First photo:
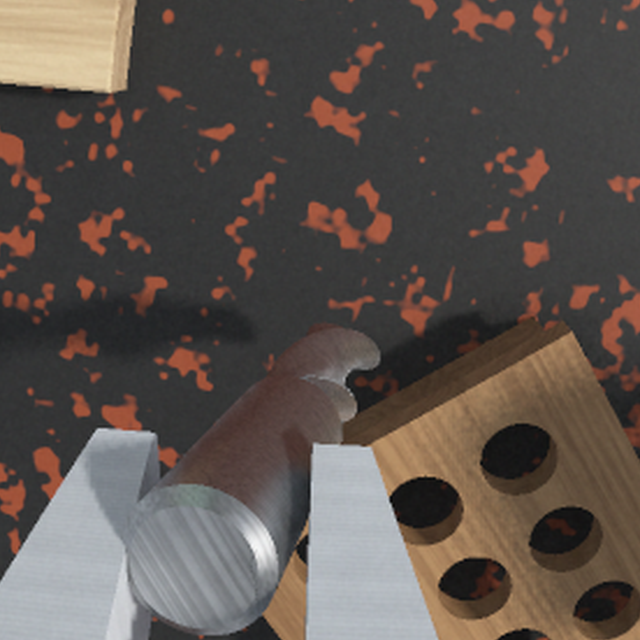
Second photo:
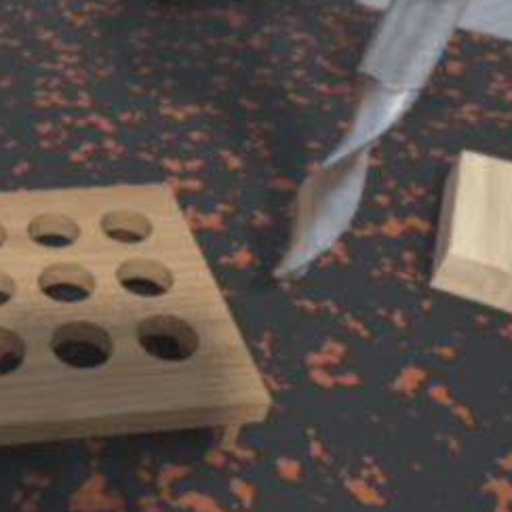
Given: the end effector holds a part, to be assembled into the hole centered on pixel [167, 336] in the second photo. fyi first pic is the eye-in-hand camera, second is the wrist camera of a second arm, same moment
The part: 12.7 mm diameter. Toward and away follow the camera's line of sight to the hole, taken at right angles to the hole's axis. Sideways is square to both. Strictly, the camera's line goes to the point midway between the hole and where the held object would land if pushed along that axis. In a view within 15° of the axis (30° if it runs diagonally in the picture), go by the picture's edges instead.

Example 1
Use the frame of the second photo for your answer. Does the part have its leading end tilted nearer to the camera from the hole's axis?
Yes

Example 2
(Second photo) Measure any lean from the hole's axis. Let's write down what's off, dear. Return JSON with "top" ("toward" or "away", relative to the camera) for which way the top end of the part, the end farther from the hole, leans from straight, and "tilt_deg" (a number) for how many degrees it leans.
{"top": "away", "tilt_deg": 8}

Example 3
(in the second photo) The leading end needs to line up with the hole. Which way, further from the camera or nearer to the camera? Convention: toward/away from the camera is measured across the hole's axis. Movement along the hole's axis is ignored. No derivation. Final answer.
Nearer

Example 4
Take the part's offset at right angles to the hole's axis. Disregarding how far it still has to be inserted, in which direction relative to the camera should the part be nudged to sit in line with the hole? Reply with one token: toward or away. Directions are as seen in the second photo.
toward

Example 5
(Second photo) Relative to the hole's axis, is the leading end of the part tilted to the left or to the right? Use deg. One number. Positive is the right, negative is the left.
-6

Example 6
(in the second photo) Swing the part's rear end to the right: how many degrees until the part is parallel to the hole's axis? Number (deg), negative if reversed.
-6

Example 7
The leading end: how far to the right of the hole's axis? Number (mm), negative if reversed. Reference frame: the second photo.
21.5

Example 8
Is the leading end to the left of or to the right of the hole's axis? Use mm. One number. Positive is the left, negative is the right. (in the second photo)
-21.5
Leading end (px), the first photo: (343, 346)
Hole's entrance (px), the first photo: (519, 459)
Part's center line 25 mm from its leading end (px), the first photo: (320, 380)
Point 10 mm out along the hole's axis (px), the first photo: (530, 484)
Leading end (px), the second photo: (291, 268)
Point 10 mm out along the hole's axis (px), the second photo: (174, 305)
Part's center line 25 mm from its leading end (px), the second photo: (336, 181)
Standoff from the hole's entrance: 3.0 mm
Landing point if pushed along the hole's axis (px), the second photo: (287, 278)
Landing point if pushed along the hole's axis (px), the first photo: (343, 340)

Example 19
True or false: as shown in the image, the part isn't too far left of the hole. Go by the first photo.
False

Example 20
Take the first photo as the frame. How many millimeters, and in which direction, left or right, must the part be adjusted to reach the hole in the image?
23.3 mm, right
